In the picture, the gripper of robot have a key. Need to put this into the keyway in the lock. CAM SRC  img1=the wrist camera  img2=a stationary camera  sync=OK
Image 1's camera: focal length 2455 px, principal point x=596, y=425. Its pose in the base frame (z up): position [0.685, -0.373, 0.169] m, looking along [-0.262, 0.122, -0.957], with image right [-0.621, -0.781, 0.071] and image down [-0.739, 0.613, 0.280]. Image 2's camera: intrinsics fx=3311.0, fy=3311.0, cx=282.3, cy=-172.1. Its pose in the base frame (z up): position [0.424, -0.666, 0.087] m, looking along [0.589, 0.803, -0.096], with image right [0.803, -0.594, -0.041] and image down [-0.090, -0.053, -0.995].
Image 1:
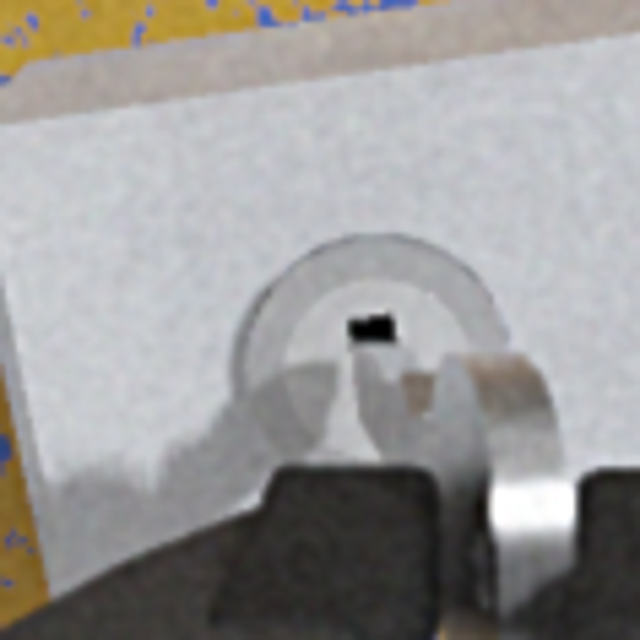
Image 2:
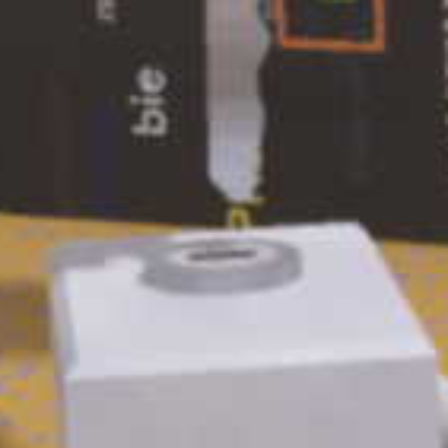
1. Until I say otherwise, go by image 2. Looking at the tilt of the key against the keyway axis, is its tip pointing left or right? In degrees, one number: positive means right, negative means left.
-1

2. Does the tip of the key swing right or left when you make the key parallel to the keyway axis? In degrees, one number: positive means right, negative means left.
1

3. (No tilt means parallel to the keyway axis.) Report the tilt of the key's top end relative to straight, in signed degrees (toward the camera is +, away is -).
+10°

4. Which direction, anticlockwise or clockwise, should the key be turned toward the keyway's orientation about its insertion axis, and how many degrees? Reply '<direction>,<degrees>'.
anticlockwise,8

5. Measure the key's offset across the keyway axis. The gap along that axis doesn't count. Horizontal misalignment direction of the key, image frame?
right

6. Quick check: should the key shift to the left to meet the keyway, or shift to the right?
It should shift to the left.

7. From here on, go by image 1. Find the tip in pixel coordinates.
x=371, y=359

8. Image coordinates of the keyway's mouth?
x=378, y=370

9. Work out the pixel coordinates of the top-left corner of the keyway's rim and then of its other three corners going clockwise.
x=345, y=319, x=393, y=311, x=411, y=421, x=363, y=428

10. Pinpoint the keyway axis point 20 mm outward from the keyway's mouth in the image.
x=374, y=450

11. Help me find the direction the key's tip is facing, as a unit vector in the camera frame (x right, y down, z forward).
[-0.24, -0.24, 0.94]

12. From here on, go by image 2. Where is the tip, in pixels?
x=242, y=196

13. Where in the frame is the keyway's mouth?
x=222, y=255

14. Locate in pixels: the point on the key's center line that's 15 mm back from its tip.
x=239, y=79

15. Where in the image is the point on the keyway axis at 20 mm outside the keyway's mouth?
x=215, y=93

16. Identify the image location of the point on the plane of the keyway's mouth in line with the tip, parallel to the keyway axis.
x=244, y=254

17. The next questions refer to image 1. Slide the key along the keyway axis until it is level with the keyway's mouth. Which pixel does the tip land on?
x=373, y=334

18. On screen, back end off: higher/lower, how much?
Higher, 2°

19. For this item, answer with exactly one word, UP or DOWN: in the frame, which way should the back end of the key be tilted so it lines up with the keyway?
DOWN
